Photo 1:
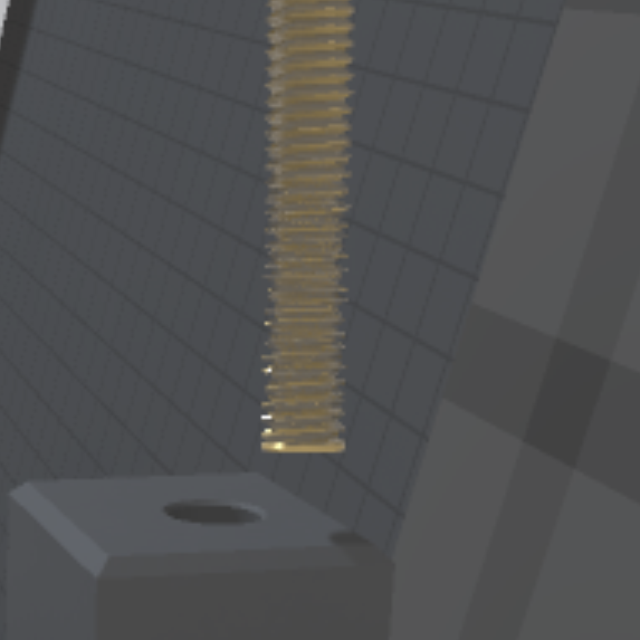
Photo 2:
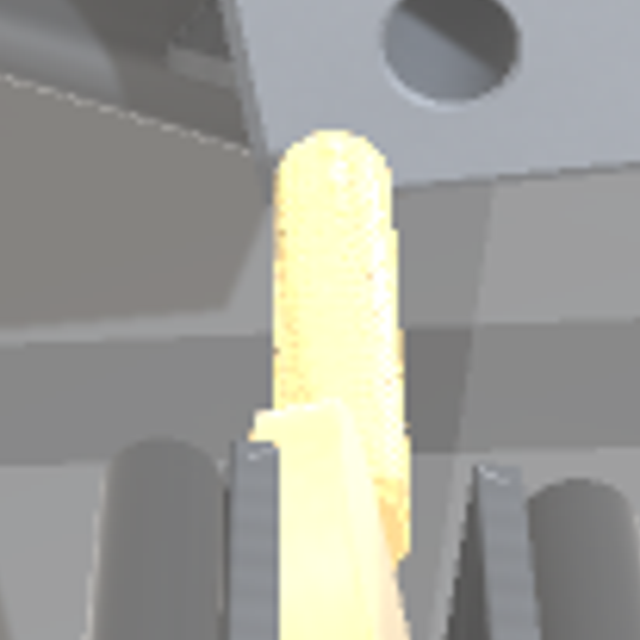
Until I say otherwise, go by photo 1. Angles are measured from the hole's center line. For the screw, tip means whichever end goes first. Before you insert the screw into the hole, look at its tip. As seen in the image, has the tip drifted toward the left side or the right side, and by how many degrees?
The right side, 2 degrees

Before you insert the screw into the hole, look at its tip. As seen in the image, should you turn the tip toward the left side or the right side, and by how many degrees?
The left side, 2 degrees

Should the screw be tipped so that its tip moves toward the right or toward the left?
Its tip should move toward the left.

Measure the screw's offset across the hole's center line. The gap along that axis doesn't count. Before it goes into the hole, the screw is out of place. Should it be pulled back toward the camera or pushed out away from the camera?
Pushed out

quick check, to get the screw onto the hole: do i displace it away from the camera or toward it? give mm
away from the camera, 4.2 mm

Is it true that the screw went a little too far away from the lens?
No

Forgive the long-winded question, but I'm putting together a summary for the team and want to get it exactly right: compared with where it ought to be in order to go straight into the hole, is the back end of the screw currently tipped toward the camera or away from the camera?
Away

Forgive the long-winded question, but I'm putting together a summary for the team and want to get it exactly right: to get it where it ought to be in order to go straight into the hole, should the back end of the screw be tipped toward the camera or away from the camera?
Toward

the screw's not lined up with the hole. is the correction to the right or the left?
to the left

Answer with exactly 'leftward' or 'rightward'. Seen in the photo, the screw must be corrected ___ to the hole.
leftward
